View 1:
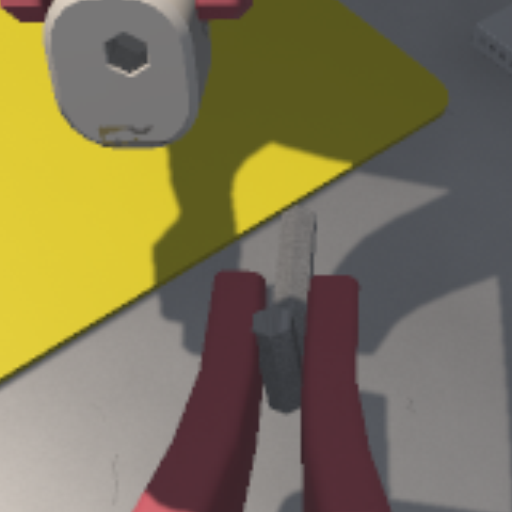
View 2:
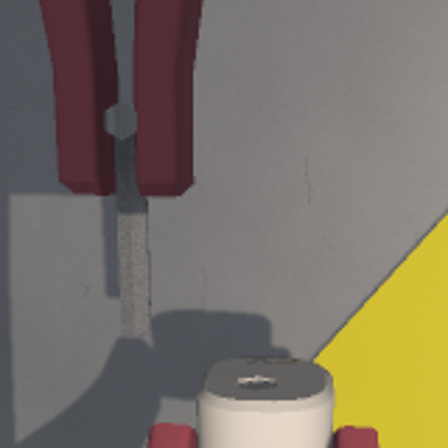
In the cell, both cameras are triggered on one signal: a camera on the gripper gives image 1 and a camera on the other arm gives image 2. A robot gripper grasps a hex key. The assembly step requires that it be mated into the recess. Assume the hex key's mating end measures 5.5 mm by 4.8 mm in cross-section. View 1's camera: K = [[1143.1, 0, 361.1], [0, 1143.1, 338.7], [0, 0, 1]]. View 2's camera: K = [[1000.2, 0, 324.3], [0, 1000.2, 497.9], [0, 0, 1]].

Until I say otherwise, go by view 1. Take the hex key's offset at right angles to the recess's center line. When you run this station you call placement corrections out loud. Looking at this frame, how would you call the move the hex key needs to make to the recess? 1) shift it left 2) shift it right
1

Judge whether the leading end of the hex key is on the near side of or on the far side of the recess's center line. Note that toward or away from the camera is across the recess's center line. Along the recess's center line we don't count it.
far side

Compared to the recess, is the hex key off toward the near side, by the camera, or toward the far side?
Toward the far side, 18.7 mm.

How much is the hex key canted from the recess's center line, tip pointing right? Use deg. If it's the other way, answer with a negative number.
-2

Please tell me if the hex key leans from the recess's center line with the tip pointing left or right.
left

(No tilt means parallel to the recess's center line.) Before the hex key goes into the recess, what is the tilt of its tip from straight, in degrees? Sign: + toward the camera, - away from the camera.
+7°

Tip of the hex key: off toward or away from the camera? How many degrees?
Toward, 7°
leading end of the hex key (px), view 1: (299, 218)
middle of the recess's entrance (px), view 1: (126, 54)
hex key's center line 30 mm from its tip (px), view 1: (286, 366)
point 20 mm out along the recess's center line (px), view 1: (97, 126)
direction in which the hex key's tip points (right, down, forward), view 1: [0.02, -0.72, 0.70]
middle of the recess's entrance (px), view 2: (257, 383)
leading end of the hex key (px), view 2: (136, 332)
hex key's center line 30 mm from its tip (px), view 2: (130, 146)
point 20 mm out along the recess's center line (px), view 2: (255, 245)
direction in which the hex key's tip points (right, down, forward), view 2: [-0.02, 0.95, 0.30]
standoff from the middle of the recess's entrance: 0.4 mm
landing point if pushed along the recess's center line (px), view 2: (136, 334)
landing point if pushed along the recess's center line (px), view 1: (299, 216)

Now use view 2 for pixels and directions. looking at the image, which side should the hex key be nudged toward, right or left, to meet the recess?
right
